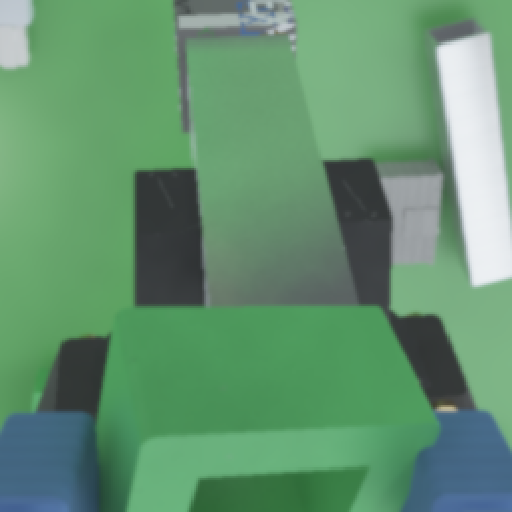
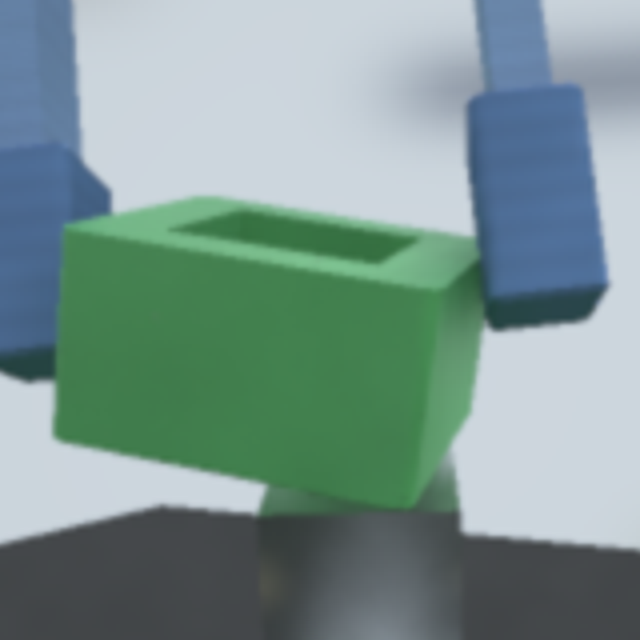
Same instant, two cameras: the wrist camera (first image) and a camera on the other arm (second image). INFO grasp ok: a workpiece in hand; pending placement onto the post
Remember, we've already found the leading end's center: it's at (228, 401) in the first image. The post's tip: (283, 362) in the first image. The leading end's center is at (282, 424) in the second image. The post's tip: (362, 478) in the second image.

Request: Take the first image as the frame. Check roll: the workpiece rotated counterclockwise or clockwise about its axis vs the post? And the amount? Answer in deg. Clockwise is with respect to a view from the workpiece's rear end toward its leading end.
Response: 13° clockwise
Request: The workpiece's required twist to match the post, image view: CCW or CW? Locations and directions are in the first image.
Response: CCW
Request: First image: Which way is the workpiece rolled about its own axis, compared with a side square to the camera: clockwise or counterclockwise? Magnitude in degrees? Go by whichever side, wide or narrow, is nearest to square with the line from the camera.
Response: 23° clockwise
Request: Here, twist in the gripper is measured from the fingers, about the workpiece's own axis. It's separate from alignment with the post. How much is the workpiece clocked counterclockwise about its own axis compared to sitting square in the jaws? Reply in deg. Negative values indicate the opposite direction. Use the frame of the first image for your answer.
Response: -13
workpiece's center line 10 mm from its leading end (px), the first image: (249, 470)
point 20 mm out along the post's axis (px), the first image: (306, 503)
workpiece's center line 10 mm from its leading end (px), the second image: (293, 316)
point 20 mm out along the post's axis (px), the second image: (354, 259)
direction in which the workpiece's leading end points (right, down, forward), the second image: [-0.13, 0.96, 0.25]
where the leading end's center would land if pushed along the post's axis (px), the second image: (285, 480)
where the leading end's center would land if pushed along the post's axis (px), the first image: (225, 367)
